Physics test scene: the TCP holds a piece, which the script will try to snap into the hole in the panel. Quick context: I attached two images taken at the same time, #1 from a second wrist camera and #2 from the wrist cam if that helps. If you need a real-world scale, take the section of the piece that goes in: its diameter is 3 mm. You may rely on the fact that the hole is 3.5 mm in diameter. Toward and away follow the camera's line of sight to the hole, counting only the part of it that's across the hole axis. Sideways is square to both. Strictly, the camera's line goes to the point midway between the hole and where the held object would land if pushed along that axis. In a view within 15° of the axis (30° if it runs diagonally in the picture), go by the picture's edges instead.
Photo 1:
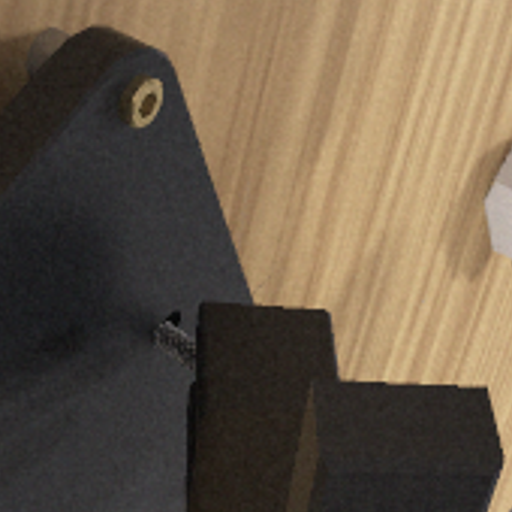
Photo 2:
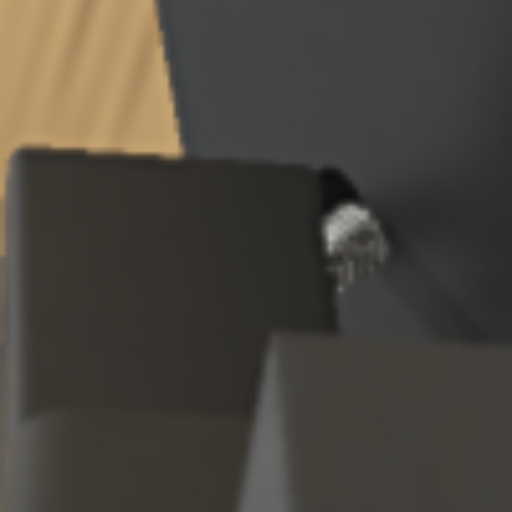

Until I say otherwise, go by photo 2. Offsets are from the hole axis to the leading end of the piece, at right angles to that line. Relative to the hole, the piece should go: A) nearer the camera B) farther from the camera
B

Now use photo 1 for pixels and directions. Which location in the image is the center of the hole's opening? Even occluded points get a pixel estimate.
[171, 324]

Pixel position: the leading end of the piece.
[161, 334]

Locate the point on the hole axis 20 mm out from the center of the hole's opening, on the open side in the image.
[333, 415]

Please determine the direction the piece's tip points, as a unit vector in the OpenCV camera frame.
[-0.77, -0.35, 0.53]

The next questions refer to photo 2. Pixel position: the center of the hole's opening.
[338, 203]

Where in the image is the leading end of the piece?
[362, 235]

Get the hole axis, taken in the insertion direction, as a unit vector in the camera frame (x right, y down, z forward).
[0.76, -0.19, 0.62]

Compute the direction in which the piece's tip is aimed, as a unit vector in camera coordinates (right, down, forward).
[0.69, -0.28, 0.67]

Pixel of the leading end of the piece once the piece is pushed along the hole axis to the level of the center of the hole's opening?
[368, 232]

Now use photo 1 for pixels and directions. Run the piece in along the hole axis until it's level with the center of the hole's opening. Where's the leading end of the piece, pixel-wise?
[159, 333]
